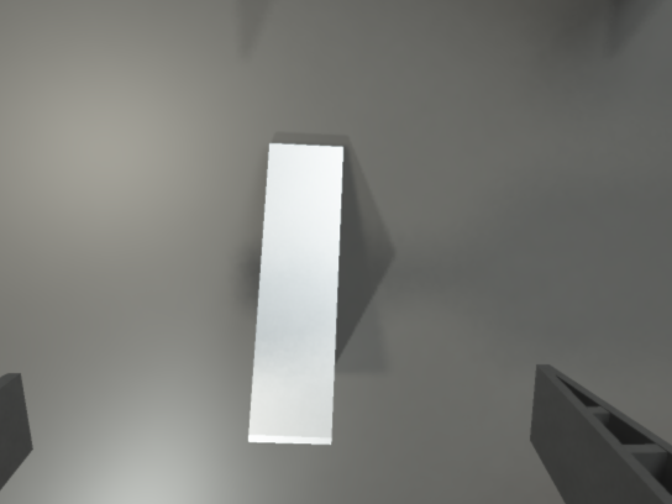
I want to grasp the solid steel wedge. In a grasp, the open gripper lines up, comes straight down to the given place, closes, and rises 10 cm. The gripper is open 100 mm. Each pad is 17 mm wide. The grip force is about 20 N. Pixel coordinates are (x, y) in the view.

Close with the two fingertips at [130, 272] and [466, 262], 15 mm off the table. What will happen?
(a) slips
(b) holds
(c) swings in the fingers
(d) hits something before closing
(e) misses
b
